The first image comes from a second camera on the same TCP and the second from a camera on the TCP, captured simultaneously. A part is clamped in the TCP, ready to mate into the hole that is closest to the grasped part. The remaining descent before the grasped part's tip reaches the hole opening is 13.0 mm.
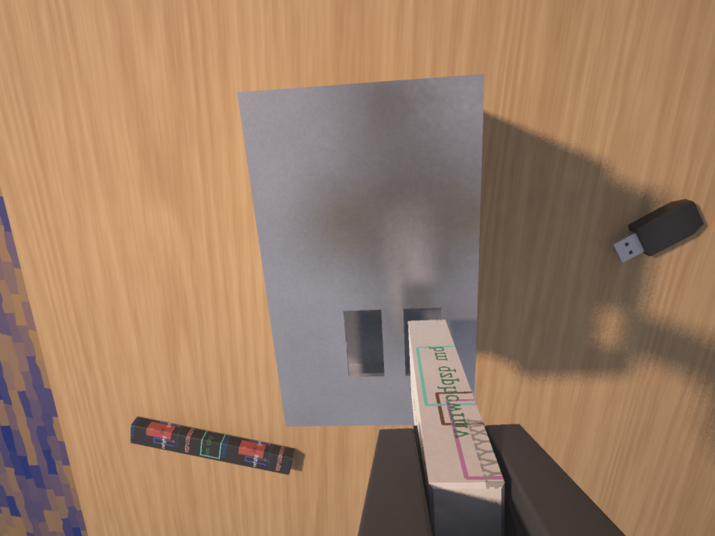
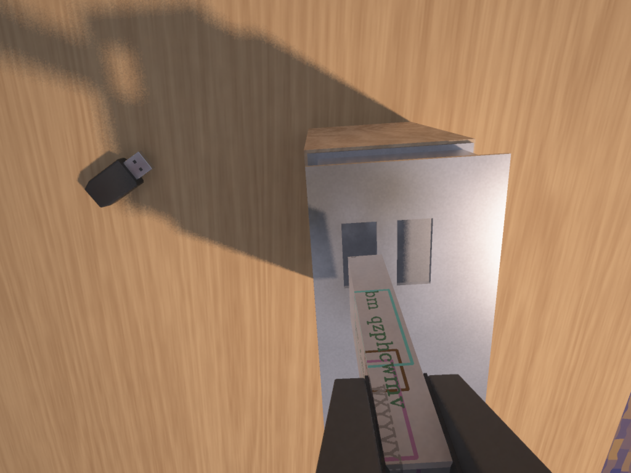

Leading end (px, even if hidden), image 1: (427, 357)
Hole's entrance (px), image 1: (423, 342)
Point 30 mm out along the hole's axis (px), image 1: (435, 413)
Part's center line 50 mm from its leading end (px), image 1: (459, 513)
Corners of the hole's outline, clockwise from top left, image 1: (403, 308), (442, 307), (442, 375), (405, 375)
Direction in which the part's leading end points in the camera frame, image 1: [0.07, -0.22, 0.97]
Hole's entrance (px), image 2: (359, 256)
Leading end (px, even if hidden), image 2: (365, 286)
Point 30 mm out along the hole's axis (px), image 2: (373, 306)
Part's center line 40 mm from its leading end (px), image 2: (394, 410)
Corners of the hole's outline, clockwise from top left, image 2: (341, 223), (376, 221), (377, 286), (344, 288)
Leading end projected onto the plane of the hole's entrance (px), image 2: (360, 266)
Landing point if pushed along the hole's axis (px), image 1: (423, 331)

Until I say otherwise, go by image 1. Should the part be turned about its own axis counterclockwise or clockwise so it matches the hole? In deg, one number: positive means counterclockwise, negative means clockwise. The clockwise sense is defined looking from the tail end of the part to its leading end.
-1

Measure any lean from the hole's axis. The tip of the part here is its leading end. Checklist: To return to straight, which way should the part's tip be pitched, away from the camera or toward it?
The tip should be pitched 7° toward the camera.

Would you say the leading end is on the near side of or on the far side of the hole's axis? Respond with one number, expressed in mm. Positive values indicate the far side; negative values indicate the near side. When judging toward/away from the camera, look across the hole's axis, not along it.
-3.4

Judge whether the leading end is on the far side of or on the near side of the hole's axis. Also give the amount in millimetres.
Near side, 3.4 mm
